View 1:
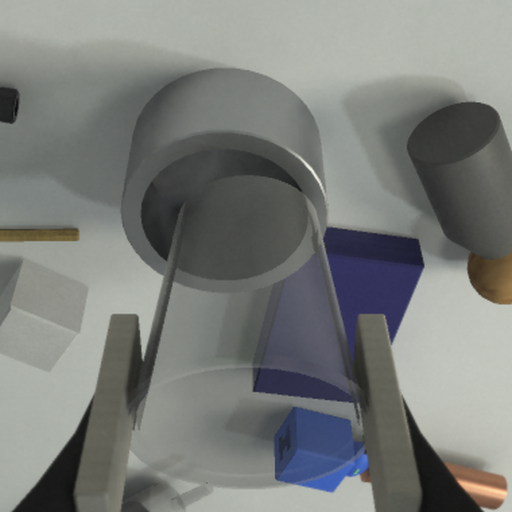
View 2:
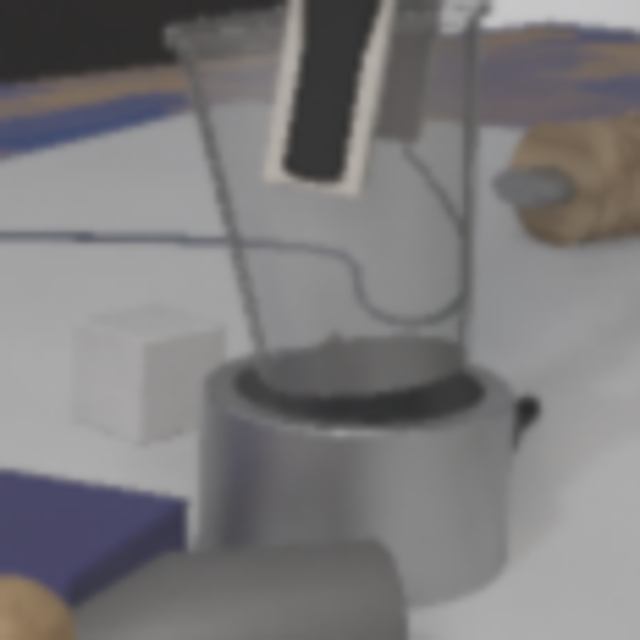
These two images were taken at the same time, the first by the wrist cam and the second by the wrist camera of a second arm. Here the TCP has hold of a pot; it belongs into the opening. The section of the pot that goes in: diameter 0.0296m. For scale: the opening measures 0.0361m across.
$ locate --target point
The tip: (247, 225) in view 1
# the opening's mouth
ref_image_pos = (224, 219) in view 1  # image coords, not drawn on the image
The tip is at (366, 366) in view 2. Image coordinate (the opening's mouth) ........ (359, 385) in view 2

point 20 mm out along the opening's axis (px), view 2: (366, 248)
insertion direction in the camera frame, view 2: [-0.06, 0.98, 0.20]
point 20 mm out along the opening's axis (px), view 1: (222, 282)
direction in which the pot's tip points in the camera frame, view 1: [0.00, -0.78, 0.62]
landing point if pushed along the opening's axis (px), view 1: (247, 213)
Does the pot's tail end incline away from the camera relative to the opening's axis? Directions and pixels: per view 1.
yes
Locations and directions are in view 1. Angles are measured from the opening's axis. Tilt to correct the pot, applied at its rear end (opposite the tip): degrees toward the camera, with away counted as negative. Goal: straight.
8°
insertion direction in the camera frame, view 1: [0.00, -0.68, 0.73]
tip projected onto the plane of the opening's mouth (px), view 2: (365, 396)
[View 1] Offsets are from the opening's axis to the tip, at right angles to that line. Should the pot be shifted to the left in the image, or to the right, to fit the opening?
It should be shifted to the left.
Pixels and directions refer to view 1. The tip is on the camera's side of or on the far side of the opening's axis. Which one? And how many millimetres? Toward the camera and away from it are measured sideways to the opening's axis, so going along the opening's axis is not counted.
camera's side, 1.8 mm
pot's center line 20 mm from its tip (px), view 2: (351, 226)
